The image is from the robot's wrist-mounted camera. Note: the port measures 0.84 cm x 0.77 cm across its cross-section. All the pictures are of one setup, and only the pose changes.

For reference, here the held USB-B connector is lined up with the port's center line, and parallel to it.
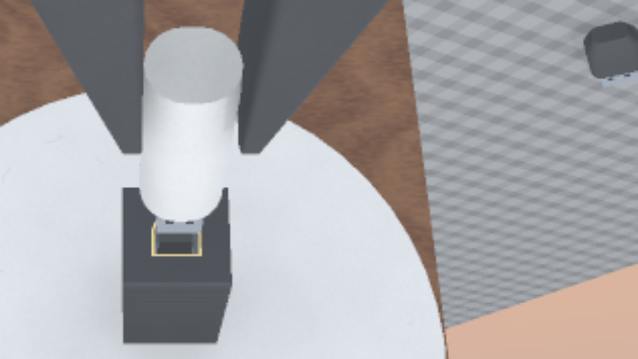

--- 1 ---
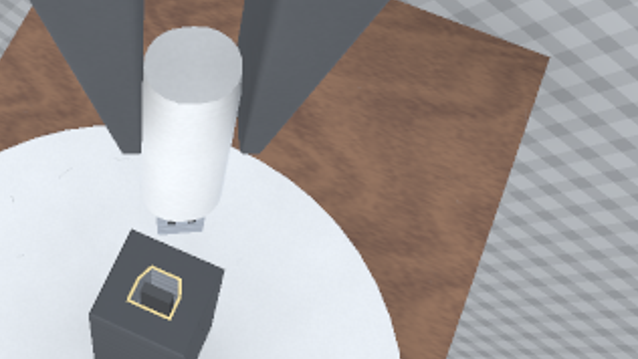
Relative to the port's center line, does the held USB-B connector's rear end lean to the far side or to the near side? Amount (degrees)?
0°

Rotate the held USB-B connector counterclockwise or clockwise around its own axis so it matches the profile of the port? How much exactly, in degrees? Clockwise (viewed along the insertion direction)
30° clockwise

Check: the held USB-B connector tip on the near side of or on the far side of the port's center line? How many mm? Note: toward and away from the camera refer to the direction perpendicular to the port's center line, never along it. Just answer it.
7.7 mm to the far side
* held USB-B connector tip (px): (178, 214)
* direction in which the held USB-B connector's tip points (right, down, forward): [0.00, 0.43, 0.90]
